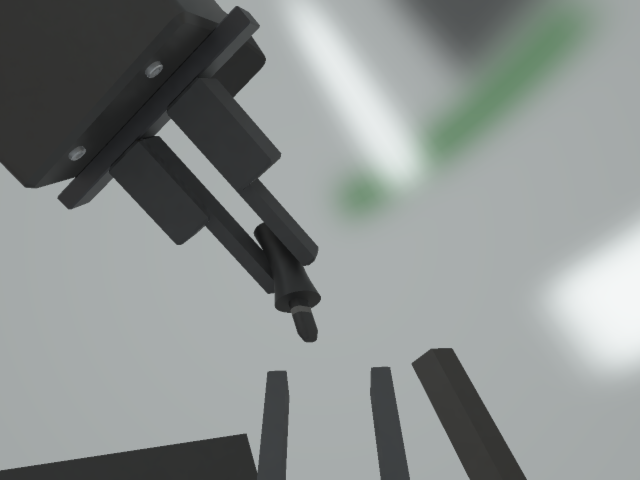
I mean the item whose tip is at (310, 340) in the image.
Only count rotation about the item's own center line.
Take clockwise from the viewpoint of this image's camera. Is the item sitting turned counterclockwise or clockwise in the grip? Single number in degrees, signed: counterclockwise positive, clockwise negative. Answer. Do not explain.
10
